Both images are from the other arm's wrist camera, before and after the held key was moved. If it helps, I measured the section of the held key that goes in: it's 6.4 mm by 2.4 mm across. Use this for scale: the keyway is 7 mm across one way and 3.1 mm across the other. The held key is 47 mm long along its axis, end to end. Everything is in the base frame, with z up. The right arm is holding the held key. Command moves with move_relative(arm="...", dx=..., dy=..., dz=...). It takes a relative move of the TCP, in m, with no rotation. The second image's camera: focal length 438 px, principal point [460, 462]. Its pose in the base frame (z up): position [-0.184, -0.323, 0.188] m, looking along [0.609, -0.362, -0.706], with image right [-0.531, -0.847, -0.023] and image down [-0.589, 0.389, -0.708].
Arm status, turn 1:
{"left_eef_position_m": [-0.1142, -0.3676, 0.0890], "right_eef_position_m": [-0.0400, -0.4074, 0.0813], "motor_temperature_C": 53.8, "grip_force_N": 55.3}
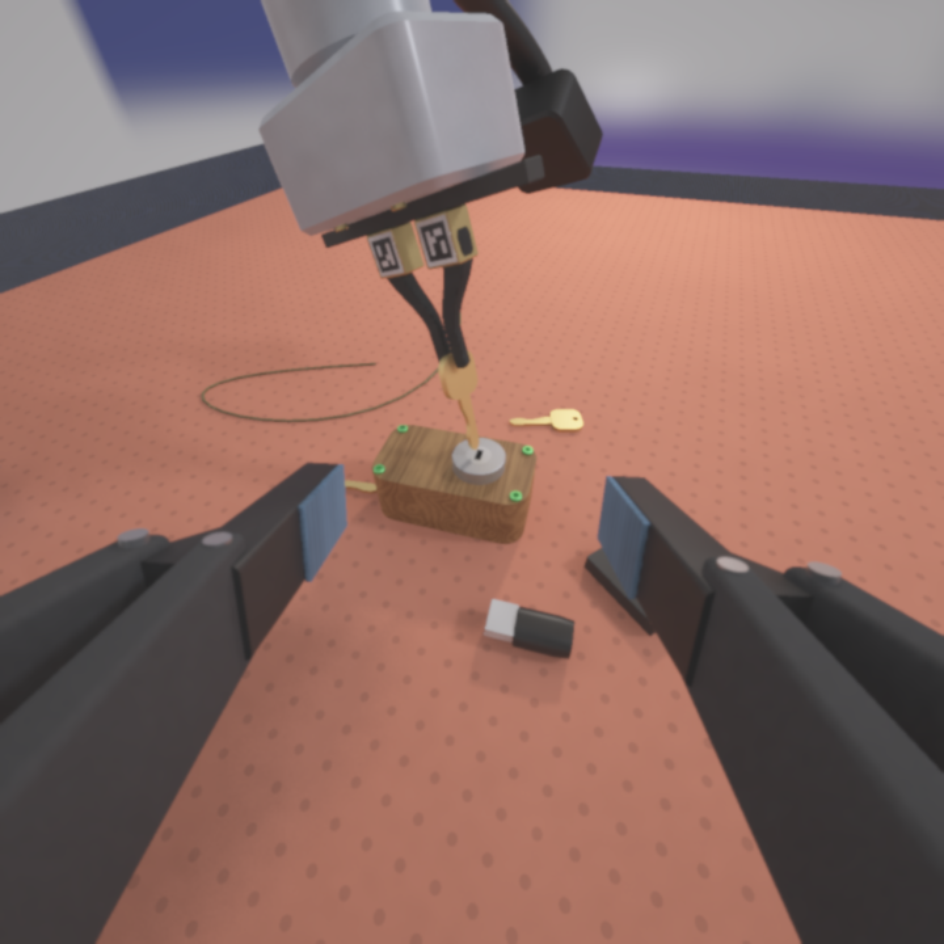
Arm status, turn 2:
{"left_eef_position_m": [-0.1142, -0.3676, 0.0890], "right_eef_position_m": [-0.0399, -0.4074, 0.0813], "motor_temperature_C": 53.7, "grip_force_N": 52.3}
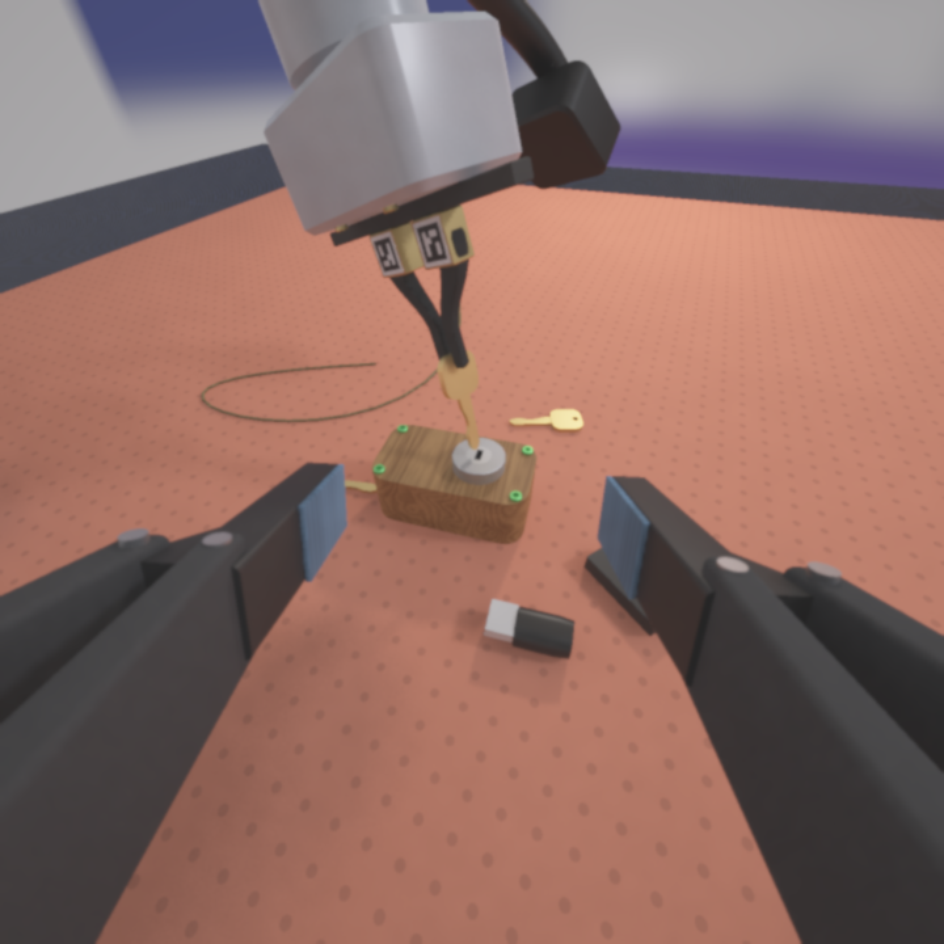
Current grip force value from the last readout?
52.3 N
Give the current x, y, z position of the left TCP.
[-0.1142, -0.3676, 0.0890]
